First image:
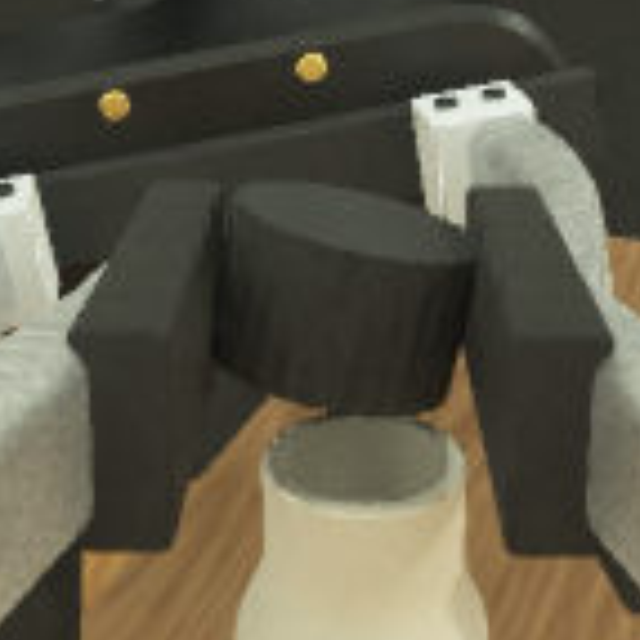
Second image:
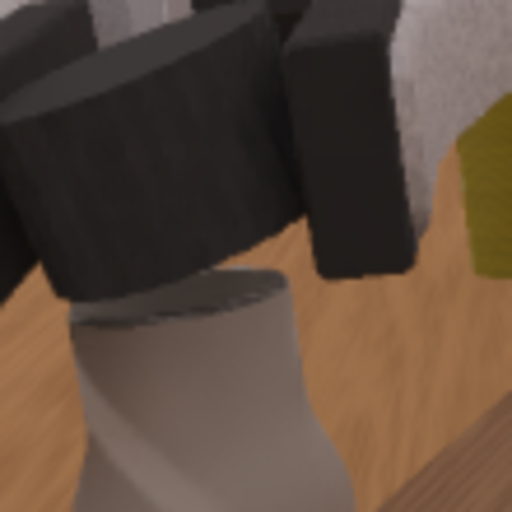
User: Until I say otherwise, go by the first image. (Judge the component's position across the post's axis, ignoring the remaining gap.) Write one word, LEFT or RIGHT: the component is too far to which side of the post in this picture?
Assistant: LEFT

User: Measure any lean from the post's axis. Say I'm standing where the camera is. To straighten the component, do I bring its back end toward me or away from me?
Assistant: Toward

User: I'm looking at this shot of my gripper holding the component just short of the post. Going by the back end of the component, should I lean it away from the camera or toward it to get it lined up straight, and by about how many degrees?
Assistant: Toward the camera, 8°

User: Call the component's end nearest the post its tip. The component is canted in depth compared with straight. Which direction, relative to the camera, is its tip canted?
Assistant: Toward the camera

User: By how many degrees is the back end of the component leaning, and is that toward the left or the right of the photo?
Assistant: 12°, toward the right.

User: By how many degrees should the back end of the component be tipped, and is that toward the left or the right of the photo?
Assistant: 12°, toward the left.

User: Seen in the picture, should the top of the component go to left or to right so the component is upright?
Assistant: left

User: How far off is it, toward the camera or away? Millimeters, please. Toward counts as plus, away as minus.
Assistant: -6.9 mm

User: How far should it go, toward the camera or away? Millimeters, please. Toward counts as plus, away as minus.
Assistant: +6.9 mm
